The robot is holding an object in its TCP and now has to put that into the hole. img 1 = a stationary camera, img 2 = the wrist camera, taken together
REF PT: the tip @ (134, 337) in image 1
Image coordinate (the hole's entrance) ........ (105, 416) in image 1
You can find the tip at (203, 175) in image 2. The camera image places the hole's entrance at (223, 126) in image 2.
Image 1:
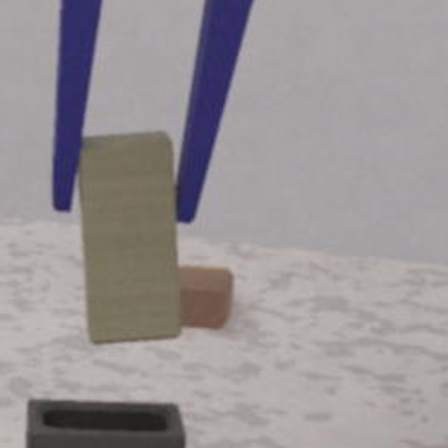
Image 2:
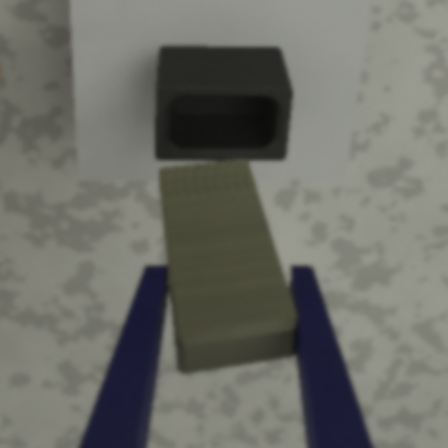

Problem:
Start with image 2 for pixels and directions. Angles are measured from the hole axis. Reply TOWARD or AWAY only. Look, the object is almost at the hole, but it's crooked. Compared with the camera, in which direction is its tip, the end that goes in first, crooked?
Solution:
AWAY
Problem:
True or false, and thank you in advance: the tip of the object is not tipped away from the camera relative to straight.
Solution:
False
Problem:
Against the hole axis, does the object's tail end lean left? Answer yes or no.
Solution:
No
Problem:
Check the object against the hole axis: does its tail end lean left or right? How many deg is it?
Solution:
6 degrees right
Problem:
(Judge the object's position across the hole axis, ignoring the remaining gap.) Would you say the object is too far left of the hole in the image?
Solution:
Yes
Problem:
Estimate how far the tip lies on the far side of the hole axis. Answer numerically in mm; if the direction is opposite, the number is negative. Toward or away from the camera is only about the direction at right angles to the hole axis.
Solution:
-0.2
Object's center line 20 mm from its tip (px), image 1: (127, 212)
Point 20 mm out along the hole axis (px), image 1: (111, 291)
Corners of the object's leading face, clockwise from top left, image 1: (91, 335), (173, 329), (176, 339), (94, 345)
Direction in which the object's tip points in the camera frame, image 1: [0.06, 0.97, 0.23]
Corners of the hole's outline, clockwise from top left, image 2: (168, 98), (279, 99), (275, 152), (168, 152)
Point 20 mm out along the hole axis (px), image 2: (230, 206)
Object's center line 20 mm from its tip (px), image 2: (223, 272)
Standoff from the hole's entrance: 12.9 mm
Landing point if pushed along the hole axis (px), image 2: (201, 126)
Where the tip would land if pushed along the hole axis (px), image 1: (129, 417)
